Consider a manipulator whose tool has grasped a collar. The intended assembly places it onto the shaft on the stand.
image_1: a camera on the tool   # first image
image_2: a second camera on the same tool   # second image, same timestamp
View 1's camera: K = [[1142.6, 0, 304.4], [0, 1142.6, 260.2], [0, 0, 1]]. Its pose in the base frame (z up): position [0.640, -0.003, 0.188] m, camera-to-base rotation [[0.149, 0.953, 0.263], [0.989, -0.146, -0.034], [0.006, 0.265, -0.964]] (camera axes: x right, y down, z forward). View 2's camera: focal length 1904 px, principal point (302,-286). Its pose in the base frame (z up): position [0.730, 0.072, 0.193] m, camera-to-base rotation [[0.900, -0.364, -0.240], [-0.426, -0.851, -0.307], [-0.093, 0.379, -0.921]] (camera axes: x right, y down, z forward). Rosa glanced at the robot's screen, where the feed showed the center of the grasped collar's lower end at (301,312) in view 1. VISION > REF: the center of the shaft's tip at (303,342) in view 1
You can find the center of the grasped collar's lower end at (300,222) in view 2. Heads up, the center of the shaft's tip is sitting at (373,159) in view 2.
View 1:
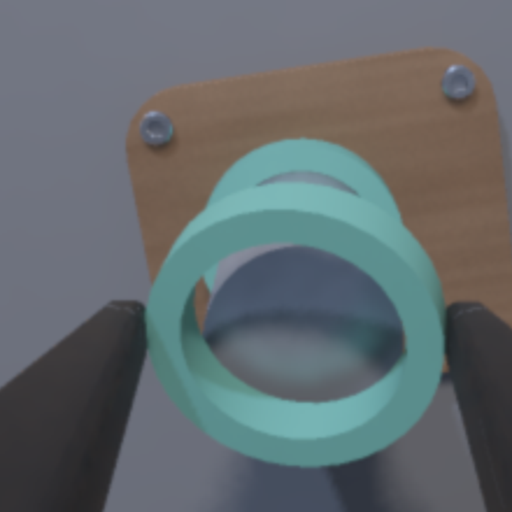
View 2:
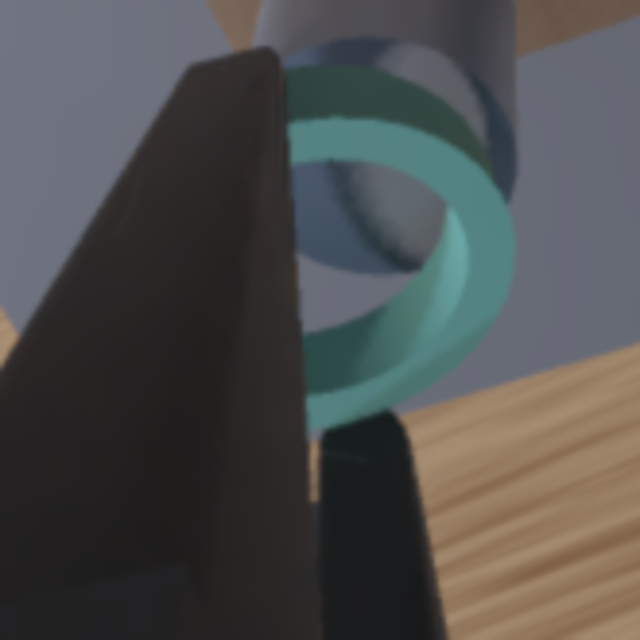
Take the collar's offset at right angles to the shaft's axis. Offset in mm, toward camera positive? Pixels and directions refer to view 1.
6 mm
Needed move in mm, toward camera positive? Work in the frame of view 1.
-6 mm
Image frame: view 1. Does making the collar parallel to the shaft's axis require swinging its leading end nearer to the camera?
No
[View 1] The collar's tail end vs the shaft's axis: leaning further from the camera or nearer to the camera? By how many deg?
12.8 degrees further
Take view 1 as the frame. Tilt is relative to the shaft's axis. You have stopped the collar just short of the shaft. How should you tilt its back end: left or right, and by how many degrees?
Right, 8.9°
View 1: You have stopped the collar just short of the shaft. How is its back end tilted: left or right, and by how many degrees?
Left, 8.9°
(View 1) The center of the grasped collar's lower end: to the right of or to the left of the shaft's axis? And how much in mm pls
0 mm
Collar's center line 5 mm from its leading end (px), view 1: (294,337)
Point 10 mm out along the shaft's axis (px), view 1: (303,374)
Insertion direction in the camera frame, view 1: [-0.01, -0.27, 0.96]
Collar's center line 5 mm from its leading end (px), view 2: (311,266)
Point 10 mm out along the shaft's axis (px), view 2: (366,236)
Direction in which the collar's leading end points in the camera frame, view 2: [-0.16, -0.45, 0.88]
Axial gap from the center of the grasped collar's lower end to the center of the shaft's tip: 6 mm
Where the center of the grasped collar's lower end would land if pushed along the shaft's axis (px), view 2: (307,174)
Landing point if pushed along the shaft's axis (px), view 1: (301,295)
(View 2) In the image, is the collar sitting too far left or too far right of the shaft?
Left
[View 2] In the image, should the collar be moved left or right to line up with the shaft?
Right
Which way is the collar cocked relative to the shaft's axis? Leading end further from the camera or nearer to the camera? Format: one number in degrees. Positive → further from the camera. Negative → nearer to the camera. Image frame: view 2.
-3.4
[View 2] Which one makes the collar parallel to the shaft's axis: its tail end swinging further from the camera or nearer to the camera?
Nearer
